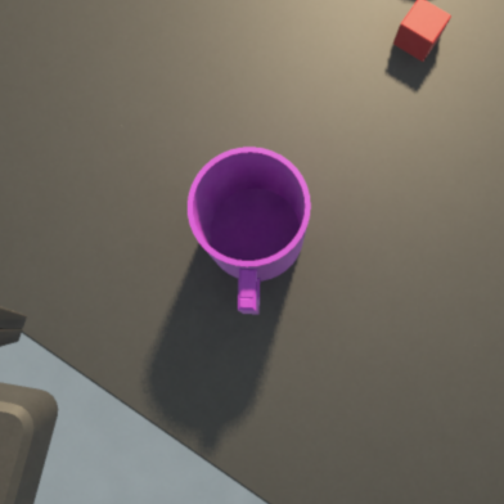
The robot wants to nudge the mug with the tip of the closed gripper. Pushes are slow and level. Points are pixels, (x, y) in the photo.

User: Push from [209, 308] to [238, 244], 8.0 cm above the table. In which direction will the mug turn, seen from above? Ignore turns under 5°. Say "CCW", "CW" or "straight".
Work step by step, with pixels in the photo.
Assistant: In the photo, it goes mostly up.
The center of mass is at [252, 230]. Projected to the push's height, it's at [250, 219].
The push's line passes through the center of mass.
Pushing up, through the center of mass, slides it with almost no turn.
Answer: straight
